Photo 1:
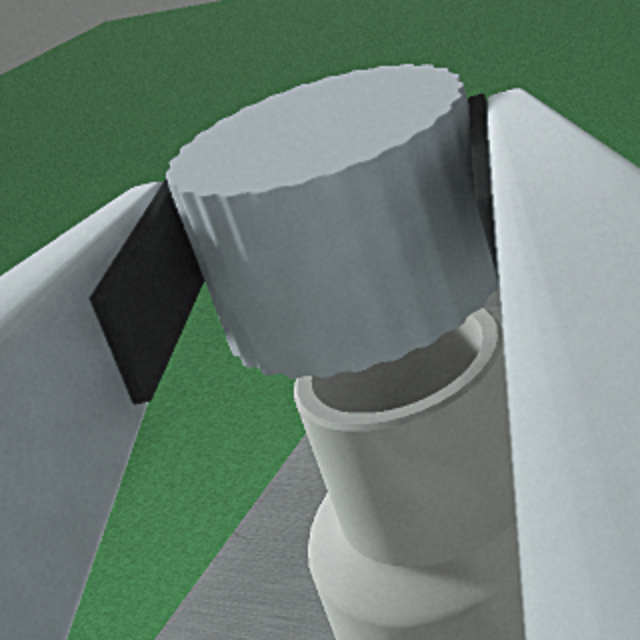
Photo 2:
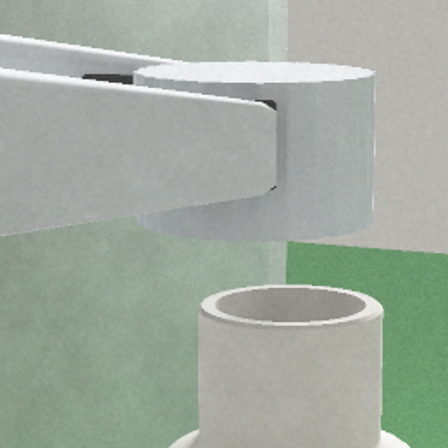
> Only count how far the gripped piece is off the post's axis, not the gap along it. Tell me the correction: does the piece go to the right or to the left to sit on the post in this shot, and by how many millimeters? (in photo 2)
To the right, 4.4 millimeters
